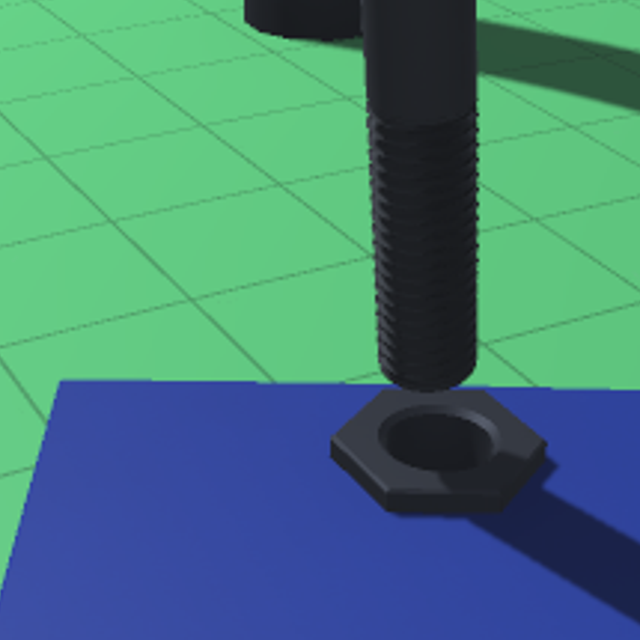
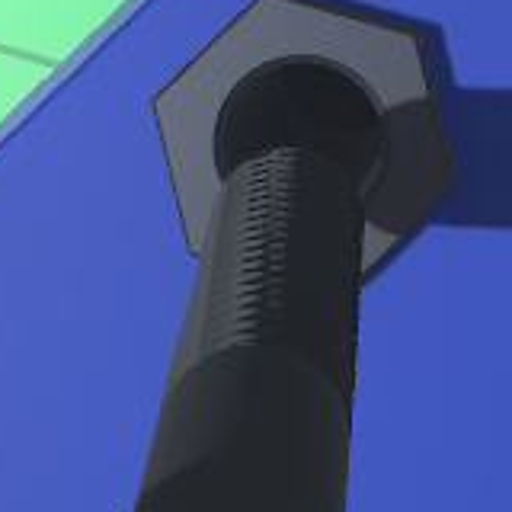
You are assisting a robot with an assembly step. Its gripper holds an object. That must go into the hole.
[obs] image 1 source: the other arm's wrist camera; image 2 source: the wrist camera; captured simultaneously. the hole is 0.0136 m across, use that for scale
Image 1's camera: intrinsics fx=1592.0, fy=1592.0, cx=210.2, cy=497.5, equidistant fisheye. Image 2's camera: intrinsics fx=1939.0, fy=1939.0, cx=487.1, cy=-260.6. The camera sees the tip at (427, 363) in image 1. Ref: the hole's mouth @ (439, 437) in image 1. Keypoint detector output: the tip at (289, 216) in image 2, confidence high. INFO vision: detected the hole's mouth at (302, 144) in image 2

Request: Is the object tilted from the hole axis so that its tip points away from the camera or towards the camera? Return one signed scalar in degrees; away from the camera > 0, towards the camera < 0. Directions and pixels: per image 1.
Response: +8
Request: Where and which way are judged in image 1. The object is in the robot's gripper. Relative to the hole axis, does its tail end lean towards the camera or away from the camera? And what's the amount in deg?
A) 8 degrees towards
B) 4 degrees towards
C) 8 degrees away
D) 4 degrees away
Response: A
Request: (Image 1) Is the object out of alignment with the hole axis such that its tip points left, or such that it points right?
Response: right
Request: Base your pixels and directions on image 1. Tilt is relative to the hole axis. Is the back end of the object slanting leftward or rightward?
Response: It slants leftward.
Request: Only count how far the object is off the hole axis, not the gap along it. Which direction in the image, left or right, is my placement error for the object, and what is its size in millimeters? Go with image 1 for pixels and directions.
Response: Left, 2.0 mm
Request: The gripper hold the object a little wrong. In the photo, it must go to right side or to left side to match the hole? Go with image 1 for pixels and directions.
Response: Right side
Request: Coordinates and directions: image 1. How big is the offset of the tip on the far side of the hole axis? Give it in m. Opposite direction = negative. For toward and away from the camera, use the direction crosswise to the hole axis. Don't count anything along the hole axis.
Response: -0.0027
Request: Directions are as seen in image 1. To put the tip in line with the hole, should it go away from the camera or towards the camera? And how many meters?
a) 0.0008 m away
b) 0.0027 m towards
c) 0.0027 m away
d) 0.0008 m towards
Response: c
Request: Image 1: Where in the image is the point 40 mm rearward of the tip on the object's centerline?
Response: (420, 59)
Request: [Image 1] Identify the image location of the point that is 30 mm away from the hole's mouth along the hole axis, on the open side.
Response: (452, 214)
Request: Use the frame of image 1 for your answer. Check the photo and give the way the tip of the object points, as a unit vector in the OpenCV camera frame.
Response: [0.10, 0.73, 0.68]
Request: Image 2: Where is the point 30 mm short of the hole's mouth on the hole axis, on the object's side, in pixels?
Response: (256, 226)
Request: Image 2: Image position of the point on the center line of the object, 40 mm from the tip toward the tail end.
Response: (247, 472)
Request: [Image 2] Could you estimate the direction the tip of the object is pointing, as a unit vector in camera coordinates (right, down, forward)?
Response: [-0.04, -0.13, 0.99]
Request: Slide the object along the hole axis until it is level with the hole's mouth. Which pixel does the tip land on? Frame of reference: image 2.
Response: (305, 184)
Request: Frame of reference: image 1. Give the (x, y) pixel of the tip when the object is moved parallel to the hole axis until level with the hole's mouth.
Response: (422, 448)
